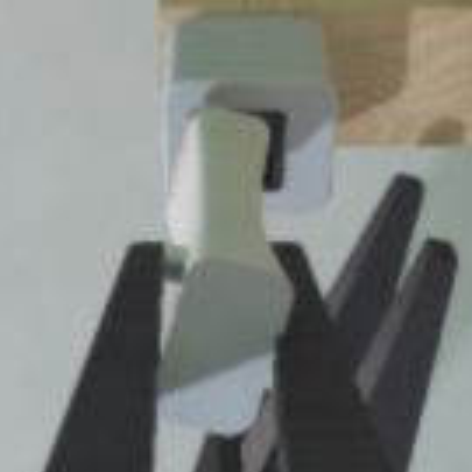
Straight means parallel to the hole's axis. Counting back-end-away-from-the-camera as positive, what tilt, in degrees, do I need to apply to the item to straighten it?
11 degrees
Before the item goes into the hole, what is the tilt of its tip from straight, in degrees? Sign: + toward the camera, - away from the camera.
-11°
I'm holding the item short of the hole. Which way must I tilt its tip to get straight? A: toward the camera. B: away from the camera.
A
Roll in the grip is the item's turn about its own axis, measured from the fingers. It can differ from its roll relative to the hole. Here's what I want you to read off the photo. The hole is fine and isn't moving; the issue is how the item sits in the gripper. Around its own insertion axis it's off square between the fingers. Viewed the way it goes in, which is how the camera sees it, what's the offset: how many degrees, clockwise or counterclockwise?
15 degrees clockwise
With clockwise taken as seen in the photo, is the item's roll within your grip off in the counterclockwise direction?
No
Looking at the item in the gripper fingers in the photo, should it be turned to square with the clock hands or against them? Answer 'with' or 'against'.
against
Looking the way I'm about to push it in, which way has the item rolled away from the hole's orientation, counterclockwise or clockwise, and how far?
Clockwise, 15°.
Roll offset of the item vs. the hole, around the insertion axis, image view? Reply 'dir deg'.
cw 15
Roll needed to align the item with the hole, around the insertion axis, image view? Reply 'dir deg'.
ccw 15
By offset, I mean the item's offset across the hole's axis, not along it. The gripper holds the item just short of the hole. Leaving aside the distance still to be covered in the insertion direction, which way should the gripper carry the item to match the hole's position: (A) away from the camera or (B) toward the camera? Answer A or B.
A
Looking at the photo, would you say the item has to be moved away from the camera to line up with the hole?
Yes
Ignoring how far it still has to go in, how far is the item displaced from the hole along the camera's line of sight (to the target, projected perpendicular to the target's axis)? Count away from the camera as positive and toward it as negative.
-4 mm
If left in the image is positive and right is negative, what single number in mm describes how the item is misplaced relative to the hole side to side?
+4 mm
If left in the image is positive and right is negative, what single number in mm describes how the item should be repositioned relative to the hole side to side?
-4 mm
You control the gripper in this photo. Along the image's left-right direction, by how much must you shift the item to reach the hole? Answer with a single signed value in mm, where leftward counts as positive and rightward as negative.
-4 mm
